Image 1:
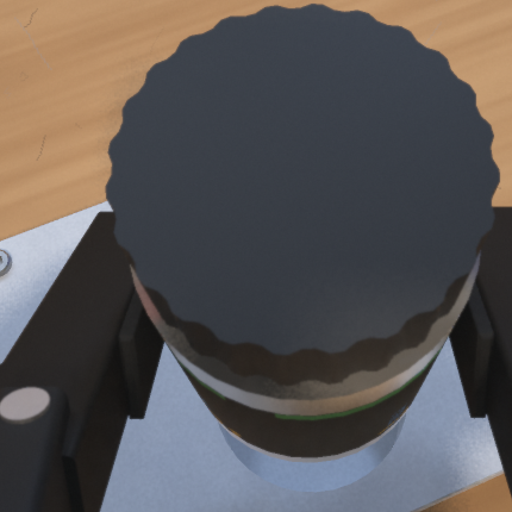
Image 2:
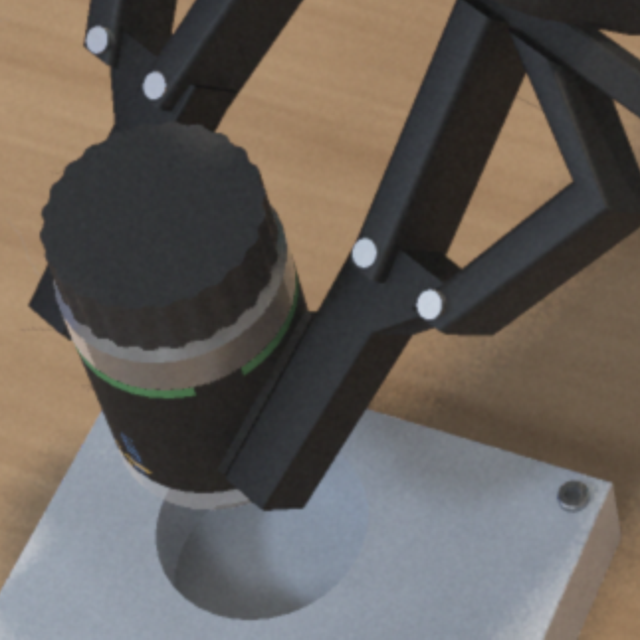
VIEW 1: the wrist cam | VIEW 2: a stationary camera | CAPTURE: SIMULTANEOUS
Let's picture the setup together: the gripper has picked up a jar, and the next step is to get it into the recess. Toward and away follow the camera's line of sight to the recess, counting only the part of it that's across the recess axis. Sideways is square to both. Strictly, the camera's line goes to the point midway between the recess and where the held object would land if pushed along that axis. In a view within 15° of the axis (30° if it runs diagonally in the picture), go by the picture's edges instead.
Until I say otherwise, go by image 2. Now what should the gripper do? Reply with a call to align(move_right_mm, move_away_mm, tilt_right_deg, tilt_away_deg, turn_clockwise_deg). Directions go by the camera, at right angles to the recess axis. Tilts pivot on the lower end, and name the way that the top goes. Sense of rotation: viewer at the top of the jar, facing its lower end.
align(-0.2, 0.1, 0, 0, 0)
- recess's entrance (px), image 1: (310, 388)
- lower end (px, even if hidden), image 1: (307, 341)
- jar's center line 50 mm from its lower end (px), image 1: (303, 218)
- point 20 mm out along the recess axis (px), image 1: (309, 365)
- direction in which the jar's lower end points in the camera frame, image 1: [0.03, 0.43, 0.90]
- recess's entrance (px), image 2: (261, 523)
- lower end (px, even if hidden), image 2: (226, 419)
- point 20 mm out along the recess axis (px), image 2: (242, 468)
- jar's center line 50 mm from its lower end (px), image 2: (169, 259)
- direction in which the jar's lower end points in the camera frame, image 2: [0.07, 0.60, 0.80]
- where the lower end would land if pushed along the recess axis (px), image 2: (263, 523)
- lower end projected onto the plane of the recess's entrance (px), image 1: (309, 389)

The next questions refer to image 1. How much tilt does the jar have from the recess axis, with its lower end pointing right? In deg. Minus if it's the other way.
0
